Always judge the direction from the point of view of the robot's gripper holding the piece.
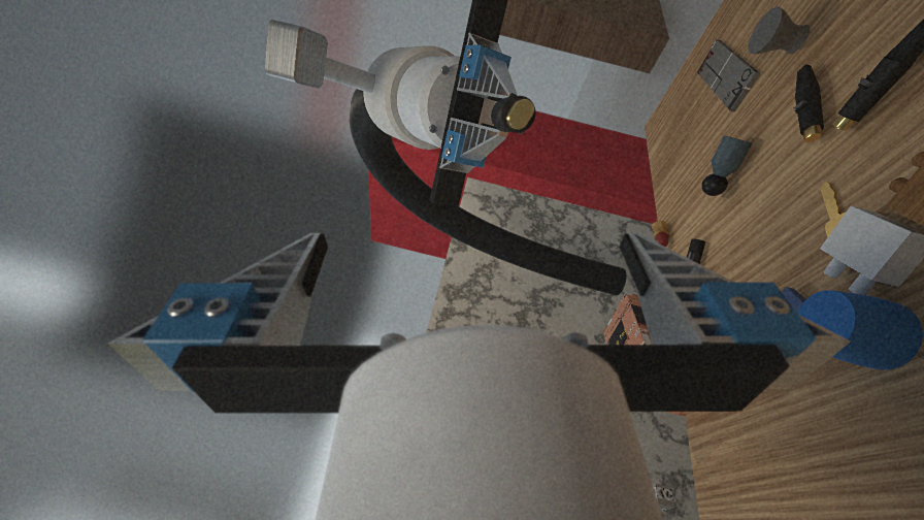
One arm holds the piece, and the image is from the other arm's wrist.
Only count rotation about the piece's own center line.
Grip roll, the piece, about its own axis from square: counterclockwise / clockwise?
Counterclockwise
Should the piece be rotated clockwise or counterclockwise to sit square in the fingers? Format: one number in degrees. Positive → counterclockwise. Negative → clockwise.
-18
